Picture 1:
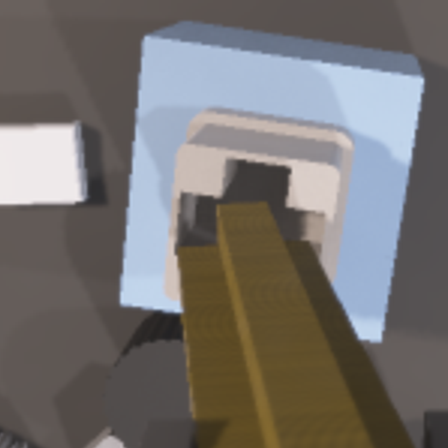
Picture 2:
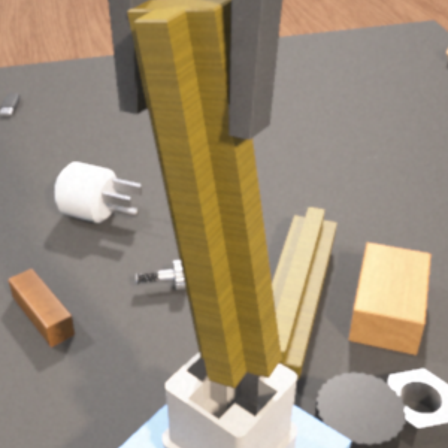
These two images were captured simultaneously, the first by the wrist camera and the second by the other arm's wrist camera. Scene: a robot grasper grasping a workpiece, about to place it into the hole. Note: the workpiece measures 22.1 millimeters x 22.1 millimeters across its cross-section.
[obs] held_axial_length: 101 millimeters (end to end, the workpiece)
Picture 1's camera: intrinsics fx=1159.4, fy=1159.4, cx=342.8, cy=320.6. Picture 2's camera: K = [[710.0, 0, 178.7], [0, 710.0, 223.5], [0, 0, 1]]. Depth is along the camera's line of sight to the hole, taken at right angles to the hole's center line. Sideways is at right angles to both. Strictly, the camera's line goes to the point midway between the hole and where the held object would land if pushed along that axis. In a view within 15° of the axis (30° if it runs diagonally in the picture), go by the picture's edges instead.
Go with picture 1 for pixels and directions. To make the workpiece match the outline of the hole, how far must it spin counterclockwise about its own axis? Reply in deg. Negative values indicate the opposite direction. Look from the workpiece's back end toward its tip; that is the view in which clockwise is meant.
-9
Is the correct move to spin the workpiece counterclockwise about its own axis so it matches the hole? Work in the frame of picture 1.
no
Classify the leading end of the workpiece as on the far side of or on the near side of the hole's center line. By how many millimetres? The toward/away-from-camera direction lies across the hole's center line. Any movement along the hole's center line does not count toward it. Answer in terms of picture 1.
far side, 4.3 mm
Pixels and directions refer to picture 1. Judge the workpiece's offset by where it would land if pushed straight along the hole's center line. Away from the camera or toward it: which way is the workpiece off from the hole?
away
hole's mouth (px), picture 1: [249, 234]
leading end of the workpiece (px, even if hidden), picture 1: [244, 266]
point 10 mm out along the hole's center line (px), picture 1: [243, 248]
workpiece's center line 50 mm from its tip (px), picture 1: [276, 377]
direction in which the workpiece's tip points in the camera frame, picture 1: [-0.16, -0.33, 0.93]
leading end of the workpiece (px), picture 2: [240, 360]
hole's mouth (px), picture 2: [231, 380]
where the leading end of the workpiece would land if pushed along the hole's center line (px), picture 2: [240, 371]
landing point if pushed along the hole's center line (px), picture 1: [247, 259]
